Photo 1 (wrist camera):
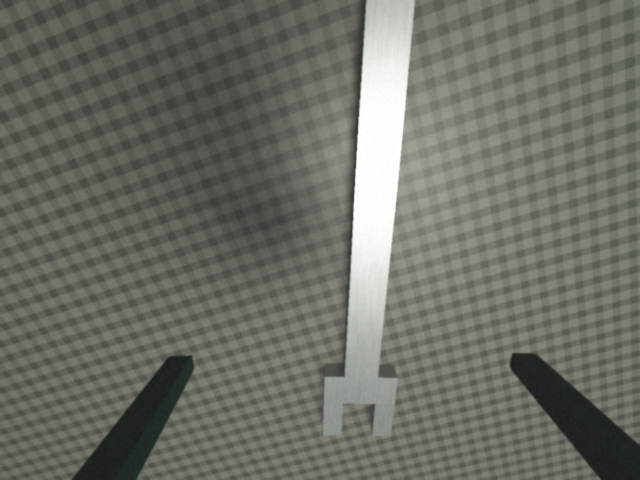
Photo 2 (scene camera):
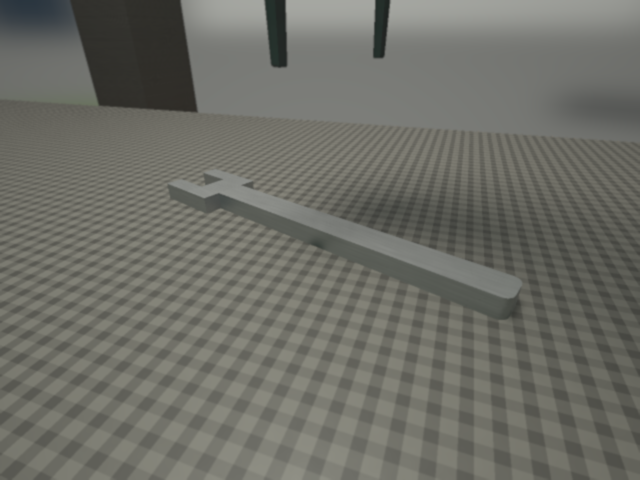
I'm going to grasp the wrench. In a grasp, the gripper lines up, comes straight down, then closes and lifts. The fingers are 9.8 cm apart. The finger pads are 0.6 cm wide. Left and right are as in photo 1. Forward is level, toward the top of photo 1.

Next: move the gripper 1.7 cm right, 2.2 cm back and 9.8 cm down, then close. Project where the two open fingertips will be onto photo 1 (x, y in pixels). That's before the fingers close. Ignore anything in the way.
(285, 285) and (439, 284)

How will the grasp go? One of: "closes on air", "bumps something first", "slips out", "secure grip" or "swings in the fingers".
closes on air
